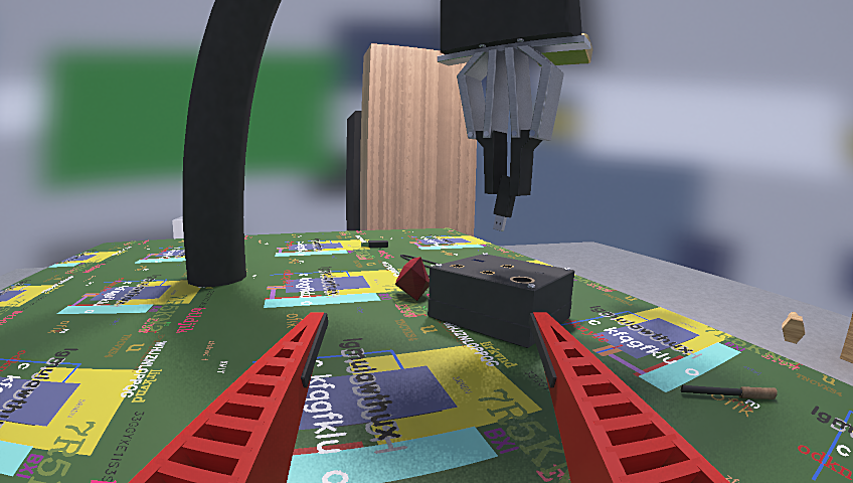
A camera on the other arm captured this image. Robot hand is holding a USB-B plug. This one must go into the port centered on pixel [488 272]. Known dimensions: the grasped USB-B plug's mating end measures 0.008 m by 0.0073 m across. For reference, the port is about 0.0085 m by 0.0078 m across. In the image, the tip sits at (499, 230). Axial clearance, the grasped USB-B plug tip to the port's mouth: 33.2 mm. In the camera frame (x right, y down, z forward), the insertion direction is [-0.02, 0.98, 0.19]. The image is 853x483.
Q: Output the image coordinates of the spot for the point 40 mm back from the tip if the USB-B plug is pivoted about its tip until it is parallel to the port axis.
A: (501, 181)

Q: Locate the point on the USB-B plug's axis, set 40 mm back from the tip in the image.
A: (509, 182)

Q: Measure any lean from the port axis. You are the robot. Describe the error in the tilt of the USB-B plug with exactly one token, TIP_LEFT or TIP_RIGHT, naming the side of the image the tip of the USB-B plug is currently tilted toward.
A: TIP_LEFT

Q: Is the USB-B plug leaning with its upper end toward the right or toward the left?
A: Its upper end is leaning toward the right.

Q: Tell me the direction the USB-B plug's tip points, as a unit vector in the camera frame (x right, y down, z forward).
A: [-0.19, 0.97, 0.17]

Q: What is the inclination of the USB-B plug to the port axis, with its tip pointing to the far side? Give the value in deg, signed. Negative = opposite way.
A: -3

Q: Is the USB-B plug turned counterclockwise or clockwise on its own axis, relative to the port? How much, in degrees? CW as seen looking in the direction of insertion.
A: Can't tell exactly from this view: somewhere between 10 degrees clockwise and 38 degrees counterclockwise. A closer look or another angle would help.

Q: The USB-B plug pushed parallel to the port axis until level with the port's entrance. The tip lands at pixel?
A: (496, 269)

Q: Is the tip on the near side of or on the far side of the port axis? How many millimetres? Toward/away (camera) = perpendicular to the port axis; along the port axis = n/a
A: Can't tell exactly from this view: somewhere between 4 mm to the far side and 18 mm to the far side. A closer look or another angle would help.

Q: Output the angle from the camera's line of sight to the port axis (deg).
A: 76 degrees
